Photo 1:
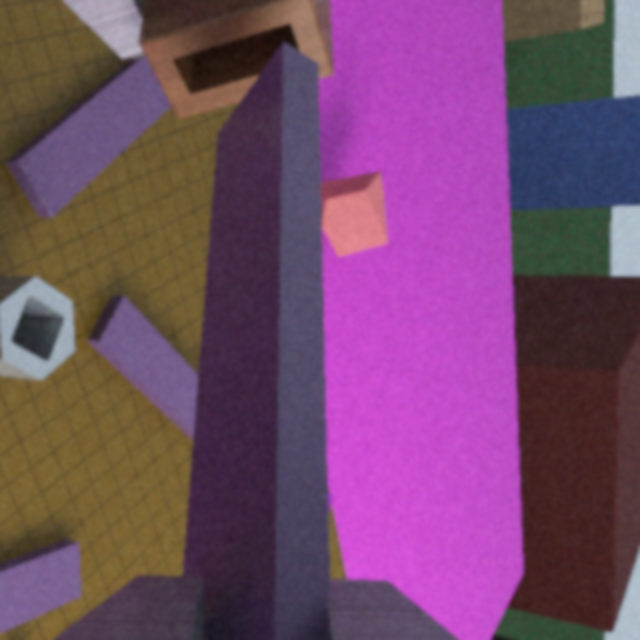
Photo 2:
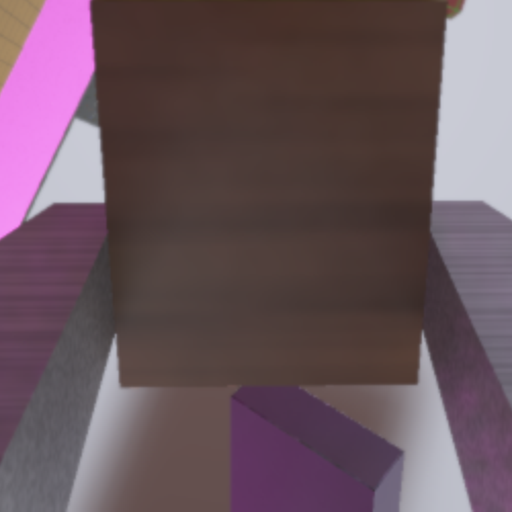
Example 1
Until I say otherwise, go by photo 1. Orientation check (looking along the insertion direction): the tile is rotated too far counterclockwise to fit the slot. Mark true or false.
True
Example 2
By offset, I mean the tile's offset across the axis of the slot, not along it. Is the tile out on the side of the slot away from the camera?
No
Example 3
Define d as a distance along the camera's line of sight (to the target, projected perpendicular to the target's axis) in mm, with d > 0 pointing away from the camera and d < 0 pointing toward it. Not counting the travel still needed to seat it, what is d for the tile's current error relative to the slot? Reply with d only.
-1.8
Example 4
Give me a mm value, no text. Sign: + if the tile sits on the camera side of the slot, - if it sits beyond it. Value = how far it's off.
1.8
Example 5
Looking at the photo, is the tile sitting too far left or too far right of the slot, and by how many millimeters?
Too far right, 4.4 mm
